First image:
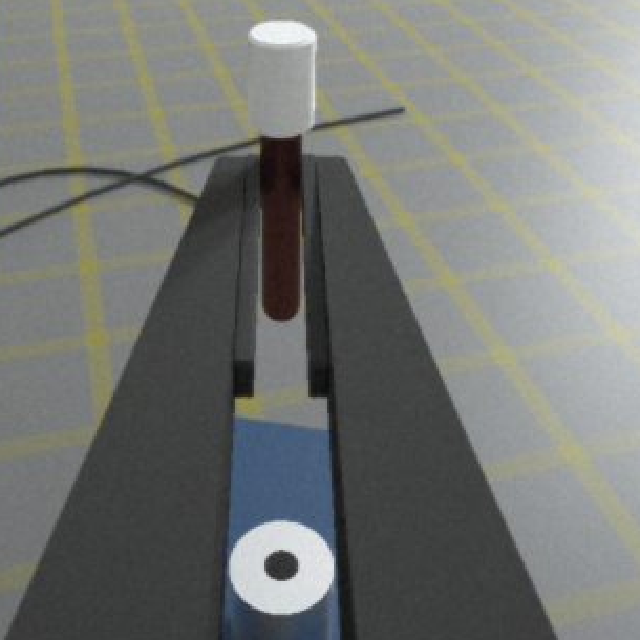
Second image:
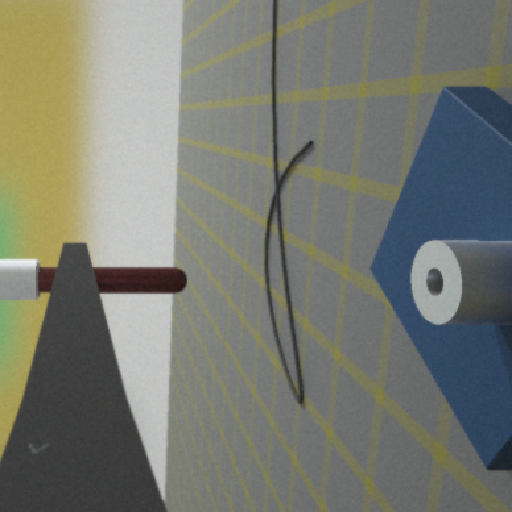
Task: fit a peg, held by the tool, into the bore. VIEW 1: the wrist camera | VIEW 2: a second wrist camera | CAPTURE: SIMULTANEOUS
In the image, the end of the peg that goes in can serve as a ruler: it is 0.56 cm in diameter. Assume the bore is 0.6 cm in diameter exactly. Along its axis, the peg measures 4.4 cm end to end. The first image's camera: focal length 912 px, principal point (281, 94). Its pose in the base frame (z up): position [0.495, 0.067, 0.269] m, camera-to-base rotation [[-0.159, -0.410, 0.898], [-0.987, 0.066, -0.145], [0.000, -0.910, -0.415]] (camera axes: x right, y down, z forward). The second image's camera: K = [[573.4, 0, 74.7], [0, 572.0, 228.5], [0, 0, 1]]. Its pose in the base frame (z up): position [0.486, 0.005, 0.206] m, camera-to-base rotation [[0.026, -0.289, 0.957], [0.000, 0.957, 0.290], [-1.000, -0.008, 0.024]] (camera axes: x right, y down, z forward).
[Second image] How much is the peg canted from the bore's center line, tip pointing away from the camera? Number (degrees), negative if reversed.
1
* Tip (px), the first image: (281, 317)
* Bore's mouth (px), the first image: (281, 565)
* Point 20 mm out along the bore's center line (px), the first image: (281, 478)
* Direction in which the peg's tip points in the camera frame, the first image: [0.00, 0.90, 0.43]
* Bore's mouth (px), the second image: (434, 282)
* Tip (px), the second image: (187, 280)
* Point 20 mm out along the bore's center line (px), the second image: (338, 281)
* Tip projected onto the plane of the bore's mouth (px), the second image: (434, 282)
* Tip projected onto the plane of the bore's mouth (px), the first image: (281, 566)

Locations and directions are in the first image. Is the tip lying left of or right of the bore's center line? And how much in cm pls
0.01 cm left
